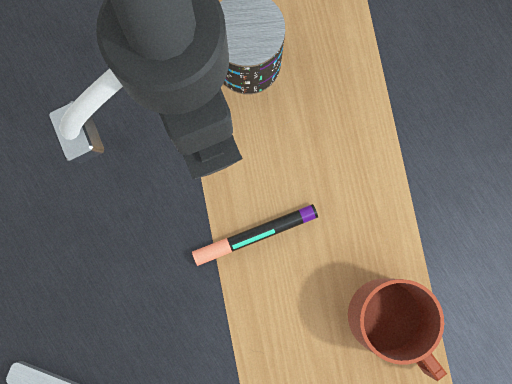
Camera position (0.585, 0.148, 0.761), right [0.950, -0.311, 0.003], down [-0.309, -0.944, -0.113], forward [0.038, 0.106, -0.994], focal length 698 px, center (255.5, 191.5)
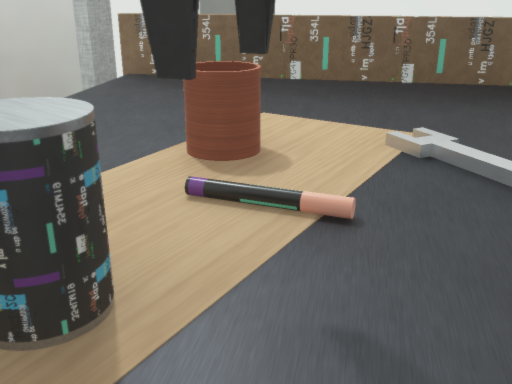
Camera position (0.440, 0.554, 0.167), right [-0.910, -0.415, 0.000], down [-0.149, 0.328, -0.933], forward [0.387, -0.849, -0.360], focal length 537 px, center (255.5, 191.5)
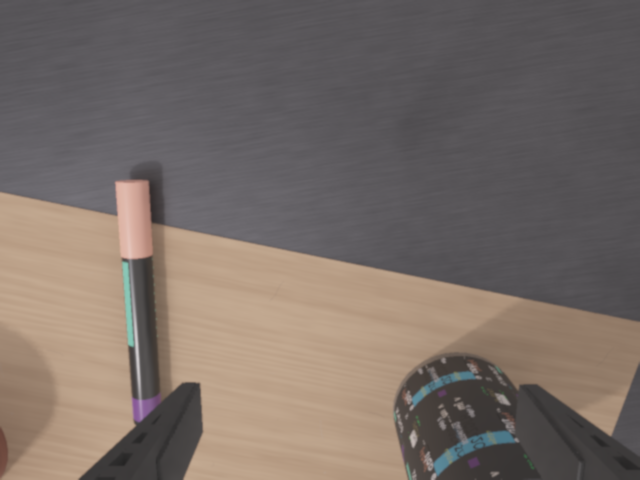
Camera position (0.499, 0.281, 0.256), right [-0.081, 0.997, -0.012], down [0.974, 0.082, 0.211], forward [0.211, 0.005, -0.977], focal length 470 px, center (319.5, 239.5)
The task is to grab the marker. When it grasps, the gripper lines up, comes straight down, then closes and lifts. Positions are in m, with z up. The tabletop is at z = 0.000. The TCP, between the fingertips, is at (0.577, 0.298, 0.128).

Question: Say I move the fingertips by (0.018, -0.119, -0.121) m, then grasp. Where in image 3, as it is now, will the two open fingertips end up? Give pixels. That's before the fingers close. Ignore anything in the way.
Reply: (45, 299) and (214, 299)

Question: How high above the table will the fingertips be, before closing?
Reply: 0.007 m

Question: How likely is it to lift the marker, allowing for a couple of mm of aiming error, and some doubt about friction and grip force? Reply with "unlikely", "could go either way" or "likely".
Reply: likely
